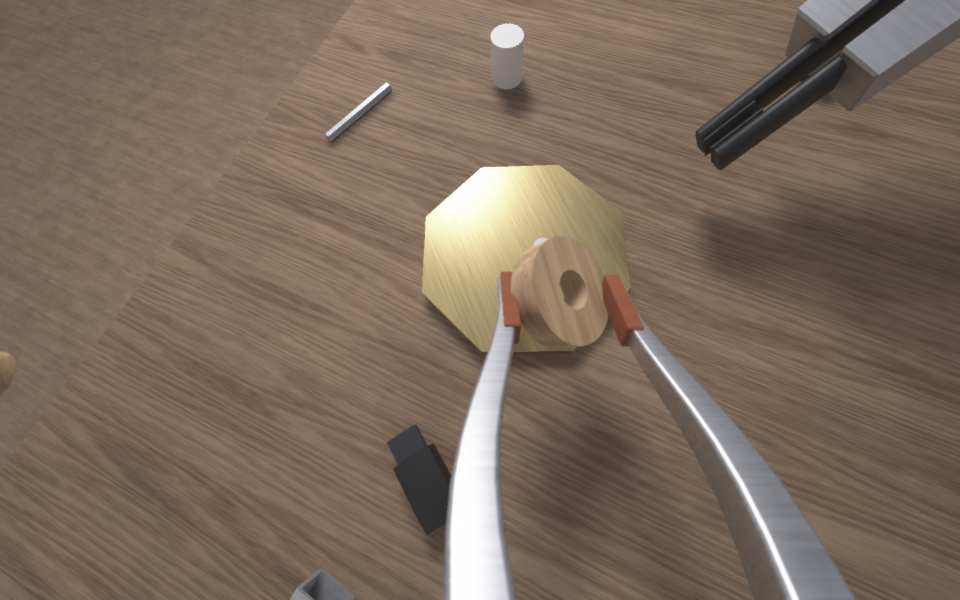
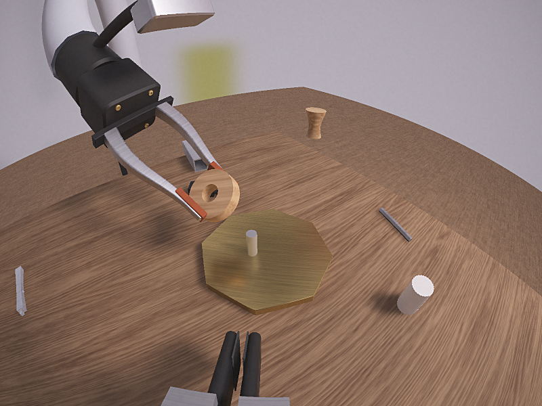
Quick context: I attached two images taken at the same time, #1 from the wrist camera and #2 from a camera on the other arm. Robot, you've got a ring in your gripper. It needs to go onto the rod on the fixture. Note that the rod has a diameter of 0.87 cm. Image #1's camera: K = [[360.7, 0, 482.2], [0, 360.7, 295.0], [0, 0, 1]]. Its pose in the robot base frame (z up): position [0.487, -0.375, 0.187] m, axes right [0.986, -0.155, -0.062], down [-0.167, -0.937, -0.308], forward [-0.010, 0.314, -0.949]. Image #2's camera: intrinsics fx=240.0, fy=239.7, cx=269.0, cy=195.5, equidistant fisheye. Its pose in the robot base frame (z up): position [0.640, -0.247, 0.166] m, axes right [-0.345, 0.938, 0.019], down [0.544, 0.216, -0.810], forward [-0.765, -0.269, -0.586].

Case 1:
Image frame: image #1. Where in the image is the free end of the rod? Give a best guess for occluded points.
(542, 246)
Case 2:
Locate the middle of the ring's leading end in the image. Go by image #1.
(550, 296)
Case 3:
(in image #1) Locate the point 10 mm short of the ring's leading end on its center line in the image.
(571, 290)
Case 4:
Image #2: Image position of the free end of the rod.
(251, 233)
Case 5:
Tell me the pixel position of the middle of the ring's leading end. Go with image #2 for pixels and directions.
(217, 197)
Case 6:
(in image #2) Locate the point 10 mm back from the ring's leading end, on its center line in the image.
(210, 193)
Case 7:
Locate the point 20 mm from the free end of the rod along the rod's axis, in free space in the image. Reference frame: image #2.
(250, 214)
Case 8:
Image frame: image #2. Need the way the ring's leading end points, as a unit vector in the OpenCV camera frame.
[0.33, 0.33, 0.89]
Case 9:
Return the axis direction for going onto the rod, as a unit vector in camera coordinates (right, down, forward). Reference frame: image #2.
[-0.02, 0.81, 0.59]
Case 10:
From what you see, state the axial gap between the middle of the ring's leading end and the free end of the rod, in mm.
22.8
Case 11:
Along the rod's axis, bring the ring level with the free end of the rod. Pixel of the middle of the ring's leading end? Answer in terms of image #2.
(220, 219)
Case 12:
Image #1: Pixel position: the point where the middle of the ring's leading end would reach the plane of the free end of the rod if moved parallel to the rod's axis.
(544, 312)
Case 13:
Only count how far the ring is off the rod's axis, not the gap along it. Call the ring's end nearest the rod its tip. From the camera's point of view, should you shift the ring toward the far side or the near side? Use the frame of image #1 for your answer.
The far side
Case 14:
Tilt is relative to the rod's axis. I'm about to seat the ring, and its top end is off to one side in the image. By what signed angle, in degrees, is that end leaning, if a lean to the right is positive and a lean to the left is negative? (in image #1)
38°
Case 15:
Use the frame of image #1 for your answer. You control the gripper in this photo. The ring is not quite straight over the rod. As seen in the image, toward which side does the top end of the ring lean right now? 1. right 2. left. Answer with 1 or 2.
1
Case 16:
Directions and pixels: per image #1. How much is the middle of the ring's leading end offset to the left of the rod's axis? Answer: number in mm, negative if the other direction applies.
-8.9
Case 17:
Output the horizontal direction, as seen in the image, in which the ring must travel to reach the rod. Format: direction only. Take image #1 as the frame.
left
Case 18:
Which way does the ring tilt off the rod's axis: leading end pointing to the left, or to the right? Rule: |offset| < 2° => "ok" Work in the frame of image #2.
right
